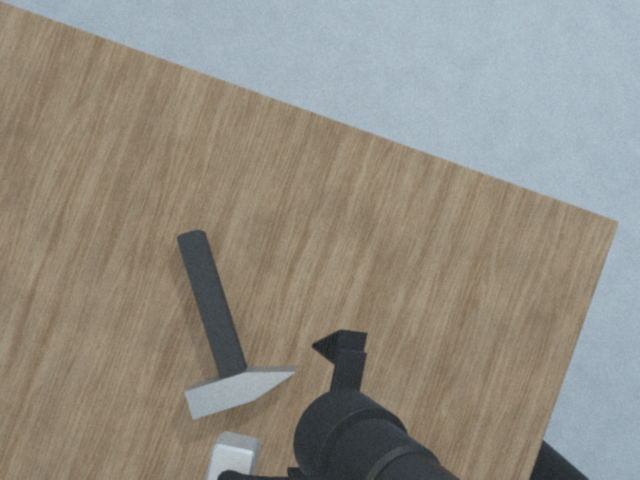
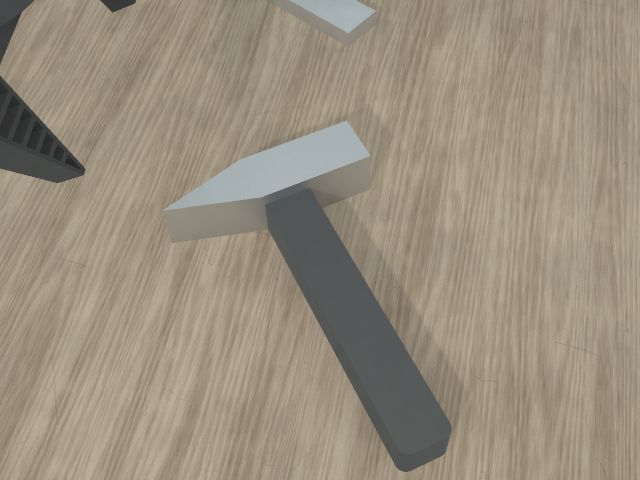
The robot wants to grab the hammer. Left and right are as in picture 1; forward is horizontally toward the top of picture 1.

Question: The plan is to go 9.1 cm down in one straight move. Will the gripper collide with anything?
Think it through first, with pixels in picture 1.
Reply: Path of the gripper's tip: (306, 407) to (308, 380)
Height above the table: 10.8 cm to 1.6 cm
Nothing is in the way.
Answer: No.
